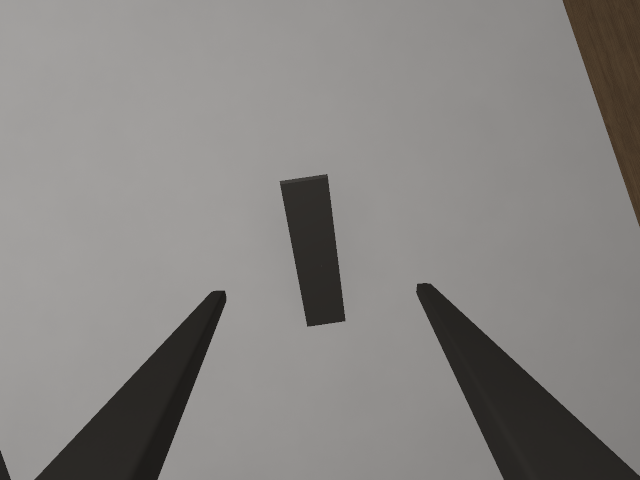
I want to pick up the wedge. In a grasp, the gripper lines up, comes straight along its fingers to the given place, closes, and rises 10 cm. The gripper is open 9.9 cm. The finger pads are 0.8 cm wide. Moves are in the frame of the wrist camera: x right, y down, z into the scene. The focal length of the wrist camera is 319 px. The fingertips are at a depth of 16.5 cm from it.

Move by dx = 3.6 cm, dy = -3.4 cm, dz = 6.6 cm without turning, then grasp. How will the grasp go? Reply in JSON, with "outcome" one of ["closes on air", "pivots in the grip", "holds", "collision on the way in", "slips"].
{"outcome": "collision on the way in"}
